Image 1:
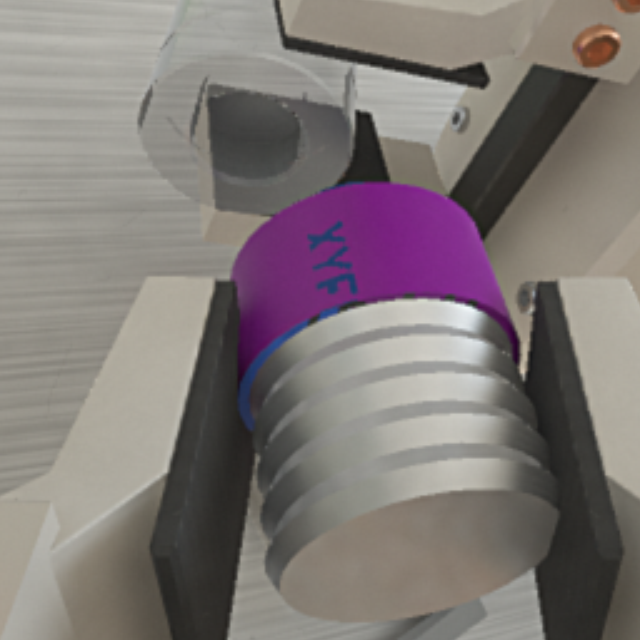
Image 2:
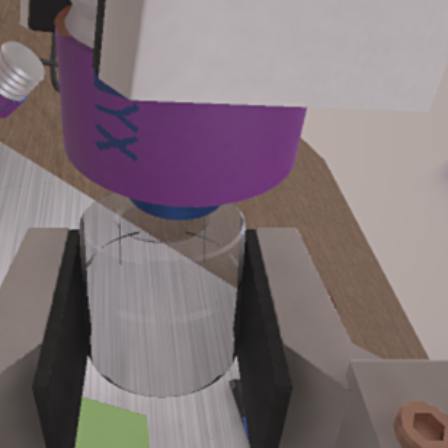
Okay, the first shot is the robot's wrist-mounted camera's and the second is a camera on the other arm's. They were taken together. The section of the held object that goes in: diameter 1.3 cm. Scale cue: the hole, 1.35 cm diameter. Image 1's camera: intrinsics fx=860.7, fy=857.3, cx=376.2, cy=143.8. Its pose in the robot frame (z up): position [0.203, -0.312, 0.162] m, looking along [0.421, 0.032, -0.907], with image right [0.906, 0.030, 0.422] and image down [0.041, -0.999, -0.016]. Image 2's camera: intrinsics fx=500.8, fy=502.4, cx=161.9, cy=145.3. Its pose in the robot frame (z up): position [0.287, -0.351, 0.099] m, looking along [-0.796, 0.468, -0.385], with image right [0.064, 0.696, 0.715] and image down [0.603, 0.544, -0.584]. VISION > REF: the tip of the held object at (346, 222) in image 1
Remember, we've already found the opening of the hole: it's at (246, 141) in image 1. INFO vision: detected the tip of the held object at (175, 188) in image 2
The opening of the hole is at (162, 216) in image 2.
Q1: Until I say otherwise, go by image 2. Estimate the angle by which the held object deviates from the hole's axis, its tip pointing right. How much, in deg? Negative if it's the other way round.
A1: -2.8
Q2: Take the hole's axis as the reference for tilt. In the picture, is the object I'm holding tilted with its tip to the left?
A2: Yes
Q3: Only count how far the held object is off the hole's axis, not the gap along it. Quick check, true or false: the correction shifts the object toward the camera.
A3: False
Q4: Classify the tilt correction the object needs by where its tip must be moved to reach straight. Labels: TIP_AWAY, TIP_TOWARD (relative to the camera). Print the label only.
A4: TIP_TOWARD
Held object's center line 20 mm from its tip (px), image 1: (381, 375)
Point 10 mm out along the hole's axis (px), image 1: (235, 199)
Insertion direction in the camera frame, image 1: [0.01, -0.65, 0.76]
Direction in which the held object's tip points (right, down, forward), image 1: [-0.19, -0.66, 0.73]
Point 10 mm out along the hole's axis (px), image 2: (162, 155)
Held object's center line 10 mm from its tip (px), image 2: (181, 117)
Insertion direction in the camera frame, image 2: [0.00, 0.94, 0.34]
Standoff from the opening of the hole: 10 mm
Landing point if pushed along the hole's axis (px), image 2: (175, 261)
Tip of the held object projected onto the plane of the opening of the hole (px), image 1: (349, 161)
